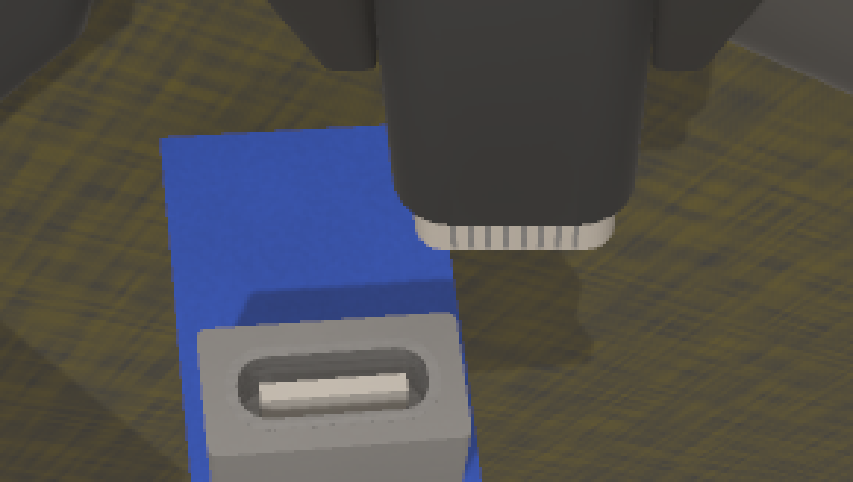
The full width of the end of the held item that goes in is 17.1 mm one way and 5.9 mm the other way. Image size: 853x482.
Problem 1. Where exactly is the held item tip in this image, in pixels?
(514, 221)
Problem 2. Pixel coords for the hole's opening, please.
(333, 383)
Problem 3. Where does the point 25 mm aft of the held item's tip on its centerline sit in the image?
(514, 32)
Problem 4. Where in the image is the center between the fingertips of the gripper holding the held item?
(514, 40)
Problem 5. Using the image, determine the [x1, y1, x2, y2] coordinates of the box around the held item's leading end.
[414, 191, 614, 251]
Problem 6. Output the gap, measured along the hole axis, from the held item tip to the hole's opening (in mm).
17.7 mm
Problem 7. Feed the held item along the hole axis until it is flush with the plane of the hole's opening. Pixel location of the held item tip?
(495, 325)
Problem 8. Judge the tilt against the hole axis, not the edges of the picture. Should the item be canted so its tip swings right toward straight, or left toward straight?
Left
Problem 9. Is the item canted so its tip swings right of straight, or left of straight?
Right
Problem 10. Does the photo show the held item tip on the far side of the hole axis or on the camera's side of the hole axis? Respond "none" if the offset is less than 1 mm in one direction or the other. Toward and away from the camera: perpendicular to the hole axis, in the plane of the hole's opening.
Far side
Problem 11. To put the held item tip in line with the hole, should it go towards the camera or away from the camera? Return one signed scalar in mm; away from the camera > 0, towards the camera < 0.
-8.0
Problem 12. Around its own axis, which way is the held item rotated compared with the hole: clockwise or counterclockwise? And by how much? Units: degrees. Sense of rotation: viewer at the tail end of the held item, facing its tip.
Clockwise, 8°
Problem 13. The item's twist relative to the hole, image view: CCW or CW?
CW
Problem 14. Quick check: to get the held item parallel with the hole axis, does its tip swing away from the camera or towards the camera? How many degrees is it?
Towards, 1°
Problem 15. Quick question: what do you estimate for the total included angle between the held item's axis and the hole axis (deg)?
6°
